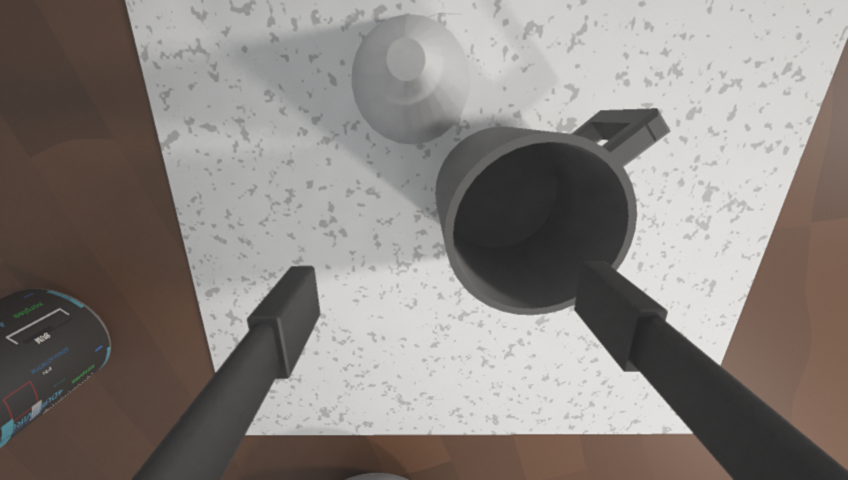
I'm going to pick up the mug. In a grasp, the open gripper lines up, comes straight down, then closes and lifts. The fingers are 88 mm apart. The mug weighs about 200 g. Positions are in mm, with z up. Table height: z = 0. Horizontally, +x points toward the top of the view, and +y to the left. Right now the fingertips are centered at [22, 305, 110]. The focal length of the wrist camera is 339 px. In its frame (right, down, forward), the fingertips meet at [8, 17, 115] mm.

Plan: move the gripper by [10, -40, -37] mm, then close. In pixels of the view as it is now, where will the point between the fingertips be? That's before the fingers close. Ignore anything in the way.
[534, 227]

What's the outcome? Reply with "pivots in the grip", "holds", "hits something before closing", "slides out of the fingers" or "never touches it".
holds

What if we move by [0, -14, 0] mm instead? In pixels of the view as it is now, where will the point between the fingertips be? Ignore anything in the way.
[488, 288]

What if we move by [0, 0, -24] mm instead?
[443, 260]

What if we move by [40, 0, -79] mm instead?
[437, 146]

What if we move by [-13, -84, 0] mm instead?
[682, 319]
